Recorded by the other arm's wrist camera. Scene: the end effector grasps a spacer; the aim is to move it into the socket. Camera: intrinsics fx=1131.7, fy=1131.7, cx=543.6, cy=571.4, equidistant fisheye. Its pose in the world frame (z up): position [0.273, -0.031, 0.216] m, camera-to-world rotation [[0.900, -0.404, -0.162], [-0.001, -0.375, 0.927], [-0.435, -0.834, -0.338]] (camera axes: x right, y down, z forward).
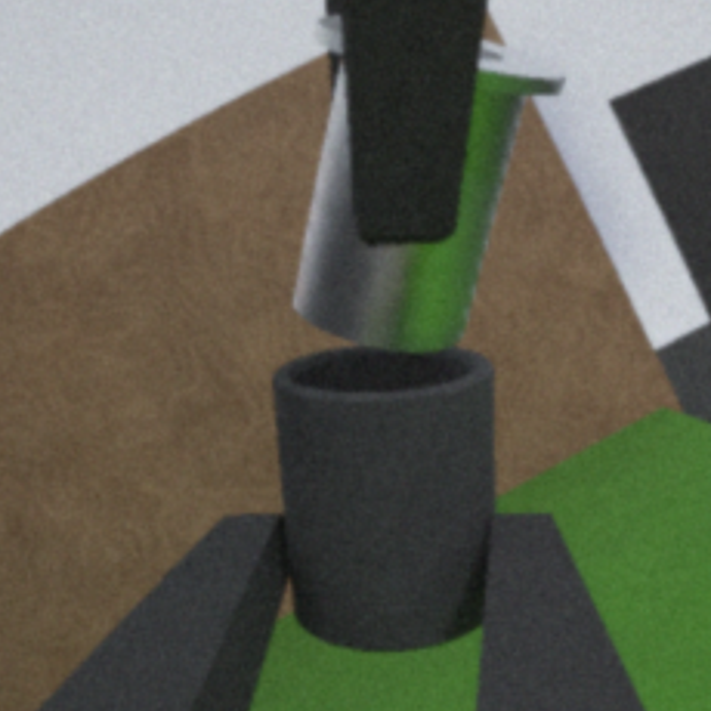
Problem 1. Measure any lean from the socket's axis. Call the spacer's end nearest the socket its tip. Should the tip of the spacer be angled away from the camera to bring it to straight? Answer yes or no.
no
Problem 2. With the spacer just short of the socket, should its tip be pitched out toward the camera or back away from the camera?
Out toward the camera
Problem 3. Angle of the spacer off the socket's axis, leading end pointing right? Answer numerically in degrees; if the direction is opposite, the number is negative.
-14
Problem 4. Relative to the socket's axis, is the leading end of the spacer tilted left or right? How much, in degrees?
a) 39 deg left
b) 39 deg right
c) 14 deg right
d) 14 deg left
d
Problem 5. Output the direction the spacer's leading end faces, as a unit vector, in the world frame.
[-0.65, 0.17, -0.74]
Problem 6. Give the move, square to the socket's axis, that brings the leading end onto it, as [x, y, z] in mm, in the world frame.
[0.3, -1.9, -0.3]
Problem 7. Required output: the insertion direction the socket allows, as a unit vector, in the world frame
[-0.43, 0.05, -0.90]
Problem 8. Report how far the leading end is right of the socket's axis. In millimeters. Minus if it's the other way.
-0.1
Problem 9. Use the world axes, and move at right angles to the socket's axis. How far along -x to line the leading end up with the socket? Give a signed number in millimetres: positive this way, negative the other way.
-0.3
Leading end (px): (379, 314)
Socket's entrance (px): (382, 366)
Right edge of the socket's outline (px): (470, 362)
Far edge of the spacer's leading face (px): (381, 286)
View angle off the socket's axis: 76 deg
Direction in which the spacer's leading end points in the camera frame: [-0.26, 0.82, 0.52]
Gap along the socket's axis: 5.9 mm
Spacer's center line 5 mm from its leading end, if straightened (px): (377, 273)
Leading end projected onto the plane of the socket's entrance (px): (381, 362)
